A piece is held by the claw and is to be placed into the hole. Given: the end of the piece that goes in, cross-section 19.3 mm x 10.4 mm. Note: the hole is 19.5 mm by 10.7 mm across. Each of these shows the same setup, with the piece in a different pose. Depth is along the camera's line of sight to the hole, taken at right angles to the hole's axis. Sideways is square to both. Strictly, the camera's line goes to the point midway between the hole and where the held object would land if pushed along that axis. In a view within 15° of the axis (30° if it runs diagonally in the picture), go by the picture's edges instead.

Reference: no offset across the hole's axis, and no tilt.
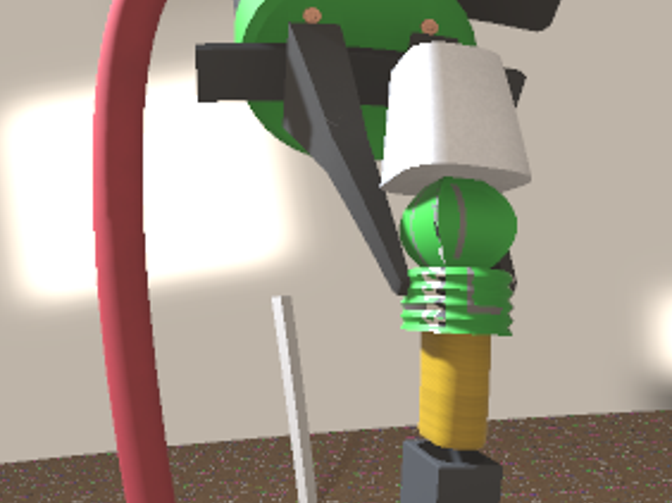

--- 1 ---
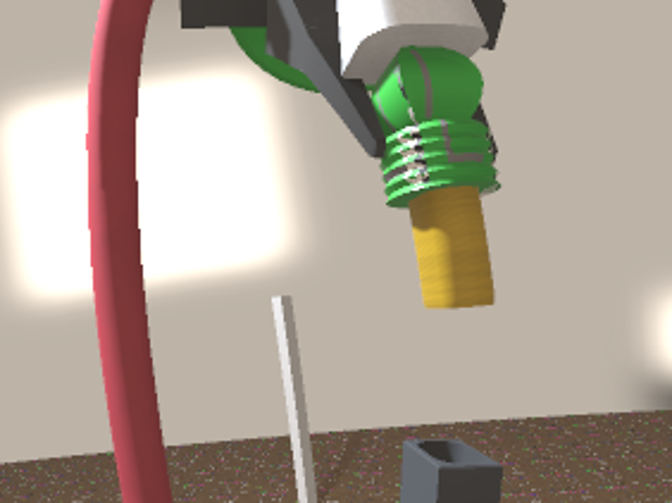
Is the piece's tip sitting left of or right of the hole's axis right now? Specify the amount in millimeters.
0.7 mm right

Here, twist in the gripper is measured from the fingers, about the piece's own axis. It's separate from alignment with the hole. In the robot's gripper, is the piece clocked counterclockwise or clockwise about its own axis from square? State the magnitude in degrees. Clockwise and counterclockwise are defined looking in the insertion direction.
0 deg

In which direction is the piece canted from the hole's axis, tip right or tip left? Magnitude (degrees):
8 deg right

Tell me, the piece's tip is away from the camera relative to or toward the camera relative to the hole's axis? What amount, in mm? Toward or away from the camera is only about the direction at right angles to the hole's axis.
1.6 mm toward

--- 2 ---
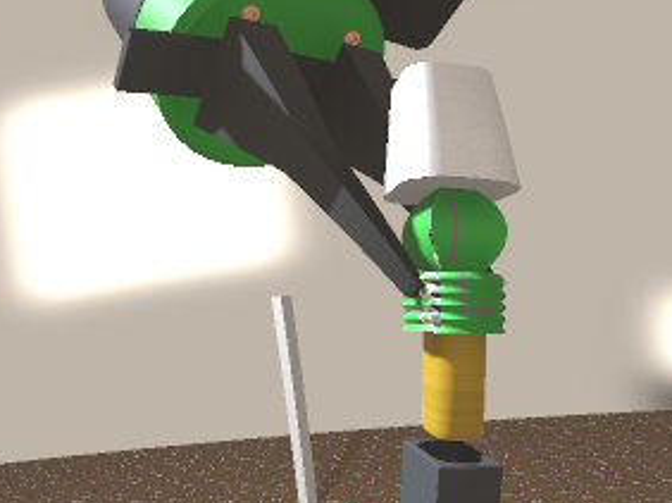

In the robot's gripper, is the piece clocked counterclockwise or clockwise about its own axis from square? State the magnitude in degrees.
28 deg clockwise

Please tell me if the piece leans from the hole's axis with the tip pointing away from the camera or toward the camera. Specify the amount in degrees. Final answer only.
0 deg

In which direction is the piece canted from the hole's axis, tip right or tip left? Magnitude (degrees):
1 deg right

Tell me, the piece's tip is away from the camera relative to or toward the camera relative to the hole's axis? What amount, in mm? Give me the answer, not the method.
8.3 mm away

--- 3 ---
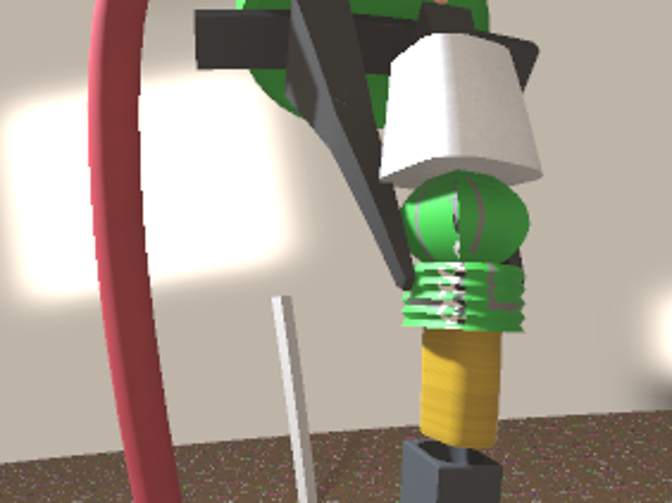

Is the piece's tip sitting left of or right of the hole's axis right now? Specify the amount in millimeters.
1.1 mm right

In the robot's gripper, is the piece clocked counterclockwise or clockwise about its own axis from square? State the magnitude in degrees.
10 deg counterclockwise

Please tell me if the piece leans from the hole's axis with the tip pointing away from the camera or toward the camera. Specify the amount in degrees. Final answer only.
0 deg

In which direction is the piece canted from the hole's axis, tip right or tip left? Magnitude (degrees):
0 deg

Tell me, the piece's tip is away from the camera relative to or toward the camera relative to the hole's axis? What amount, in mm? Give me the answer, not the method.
2.3 mm toward

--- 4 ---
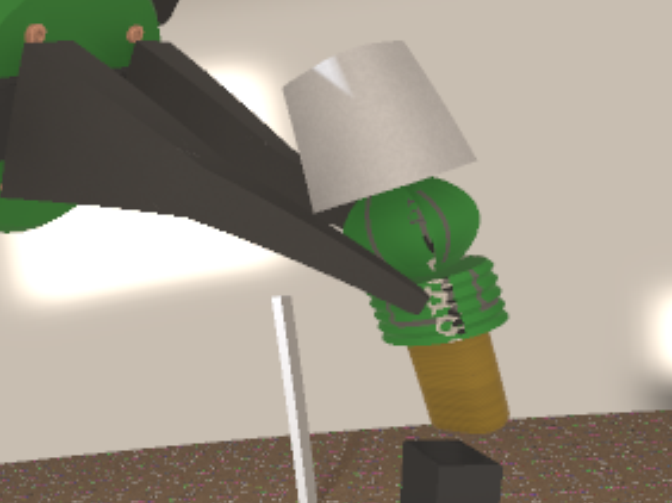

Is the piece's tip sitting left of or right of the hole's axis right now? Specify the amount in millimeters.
3.7 mm right

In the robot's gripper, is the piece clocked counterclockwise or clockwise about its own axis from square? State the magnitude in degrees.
26 deg clockwise

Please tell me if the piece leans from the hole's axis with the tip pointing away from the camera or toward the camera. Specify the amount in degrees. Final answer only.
16 deg away

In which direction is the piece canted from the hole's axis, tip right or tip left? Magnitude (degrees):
17 deg right

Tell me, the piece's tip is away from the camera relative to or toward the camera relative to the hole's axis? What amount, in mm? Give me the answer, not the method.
8.1 mm away

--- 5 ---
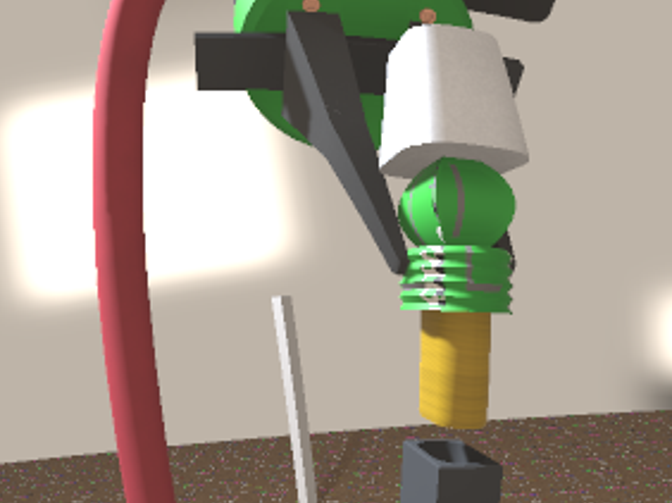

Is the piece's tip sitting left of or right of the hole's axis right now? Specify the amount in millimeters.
0.1 mm left

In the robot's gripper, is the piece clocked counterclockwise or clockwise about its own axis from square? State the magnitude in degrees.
0 deg

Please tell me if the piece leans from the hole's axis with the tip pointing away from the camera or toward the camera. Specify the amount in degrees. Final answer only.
0 deg

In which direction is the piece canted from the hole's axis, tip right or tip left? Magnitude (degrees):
0 deg

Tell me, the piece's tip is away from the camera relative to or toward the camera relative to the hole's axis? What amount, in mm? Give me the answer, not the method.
0.0 mm

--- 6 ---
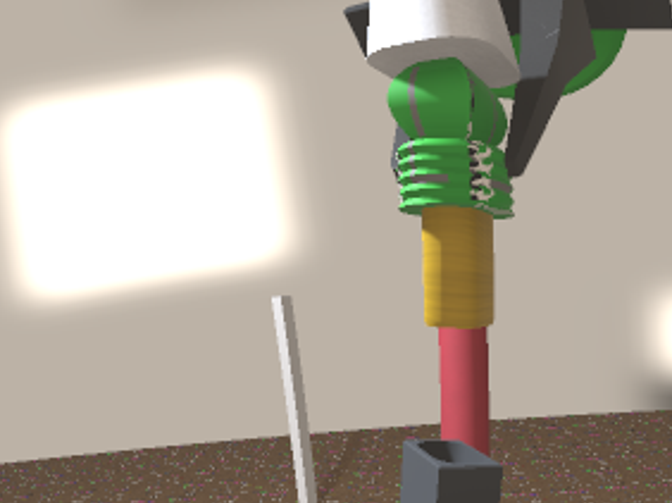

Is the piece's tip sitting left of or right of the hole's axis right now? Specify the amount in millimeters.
1.0 mm right

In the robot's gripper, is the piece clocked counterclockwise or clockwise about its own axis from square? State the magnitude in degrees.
2 deg clockwise

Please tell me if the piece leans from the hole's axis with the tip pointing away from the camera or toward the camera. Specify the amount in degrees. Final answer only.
3 deg away

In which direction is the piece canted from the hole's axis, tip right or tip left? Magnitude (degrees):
1 deg right

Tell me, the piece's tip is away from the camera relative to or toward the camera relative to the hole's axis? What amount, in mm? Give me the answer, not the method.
2.3 mm toward

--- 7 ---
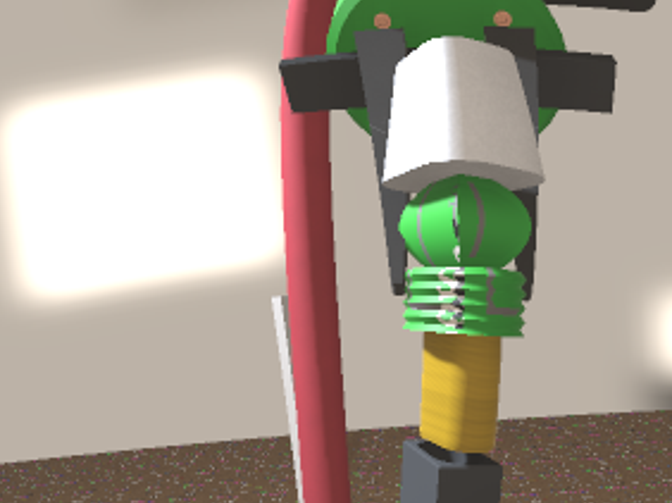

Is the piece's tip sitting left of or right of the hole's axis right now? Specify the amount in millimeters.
1.0 mm right

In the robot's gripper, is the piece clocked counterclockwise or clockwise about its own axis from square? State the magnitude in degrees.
31 deg counterclockwise

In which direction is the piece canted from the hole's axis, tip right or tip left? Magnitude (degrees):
1 deg left

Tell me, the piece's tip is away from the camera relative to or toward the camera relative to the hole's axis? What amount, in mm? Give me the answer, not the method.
2.5 mm toward
